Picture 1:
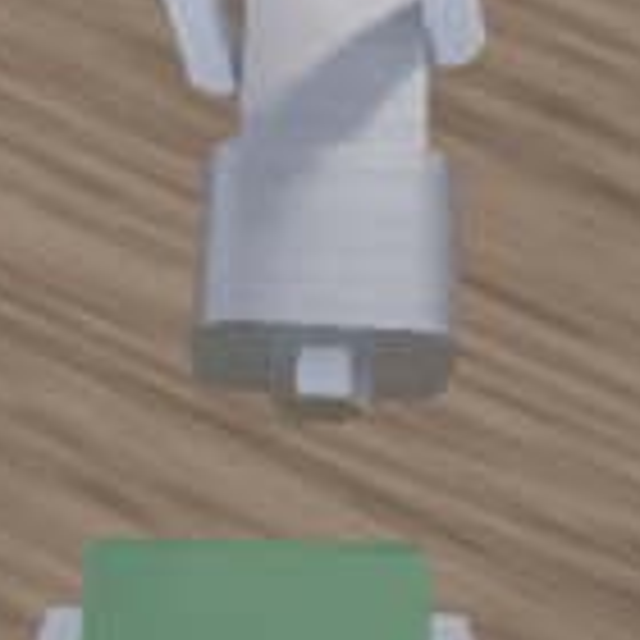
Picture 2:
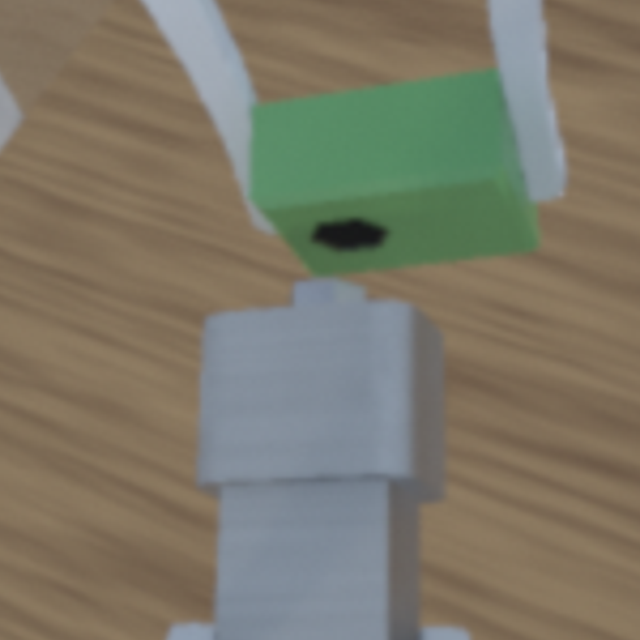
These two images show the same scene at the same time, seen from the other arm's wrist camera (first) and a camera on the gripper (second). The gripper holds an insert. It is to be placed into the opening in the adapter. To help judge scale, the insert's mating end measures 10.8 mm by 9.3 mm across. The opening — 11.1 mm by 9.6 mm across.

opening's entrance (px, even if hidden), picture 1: [321, 557]
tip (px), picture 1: [320, 410]
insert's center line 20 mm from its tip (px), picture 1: [326, 239]
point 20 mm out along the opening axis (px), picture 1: [321, 379]
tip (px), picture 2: [326, 290]
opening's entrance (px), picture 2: [349, 235]
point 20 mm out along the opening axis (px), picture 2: [349, 369]
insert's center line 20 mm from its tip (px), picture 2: [323, 442]
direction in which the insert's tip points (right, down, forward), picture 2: [0.01, -0.93, 0.36]
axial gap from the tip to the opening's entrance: 13.5 mm
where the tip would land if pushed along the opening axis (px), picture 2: [327, 197]
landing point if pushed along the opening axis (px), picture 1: [320, 539]
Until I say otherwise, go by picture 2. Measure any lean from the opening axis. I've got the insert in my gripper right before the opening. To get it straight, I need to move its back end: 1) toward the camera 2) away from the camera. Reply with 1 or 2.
1
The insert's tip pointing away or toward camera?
toward
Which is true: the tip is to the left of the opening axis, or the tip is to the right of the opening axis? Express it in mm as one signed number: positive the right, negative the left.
-3.1
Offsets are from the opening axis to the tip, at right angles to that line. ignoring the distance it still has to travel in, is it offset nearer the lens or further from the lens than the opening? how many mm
nearer the lens, 12.0 mm
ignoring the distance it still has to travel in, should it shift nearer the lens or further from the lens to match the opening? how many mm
further from the lens, 12.0 mm
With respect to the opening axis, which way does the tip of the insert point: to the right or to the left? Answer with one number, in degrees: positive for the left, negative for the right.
0
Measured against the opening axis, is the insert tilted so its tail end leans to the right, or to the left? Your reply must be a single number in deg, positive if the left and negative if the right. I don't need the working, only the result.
0
